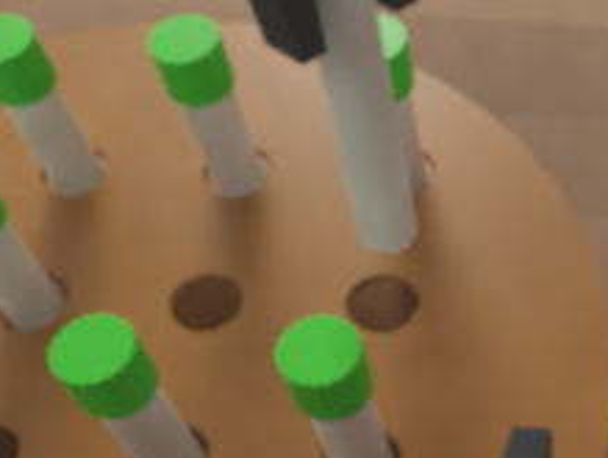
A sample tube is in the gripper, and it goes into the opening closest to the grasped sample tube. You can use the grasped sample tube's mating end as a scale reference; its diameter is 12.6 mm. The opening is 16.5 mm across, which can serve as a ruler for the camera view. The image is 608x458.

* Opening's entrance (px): [382, 303]
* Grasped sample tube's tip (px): [388, 235]
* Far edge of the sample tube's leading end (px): [384, 218]
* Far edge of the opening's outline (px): [375, 276]
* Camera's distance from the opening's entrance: 25.6 cm
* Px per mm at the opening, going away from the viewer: 3.4
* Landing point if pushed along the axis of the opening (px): [405, 300]
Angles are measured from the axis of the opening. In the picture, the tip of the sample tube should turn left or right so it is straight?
right
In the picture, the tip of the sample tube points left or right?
left
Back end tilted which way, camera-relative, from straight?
Away from the camera.
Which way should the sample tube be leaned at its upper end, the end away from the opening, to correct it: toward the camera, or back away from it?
Toward the camera
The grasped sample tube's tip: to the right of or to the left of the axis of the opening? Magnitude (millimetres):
5 mm right
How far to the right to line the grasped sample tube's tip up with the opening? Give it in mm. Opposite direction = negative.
-5
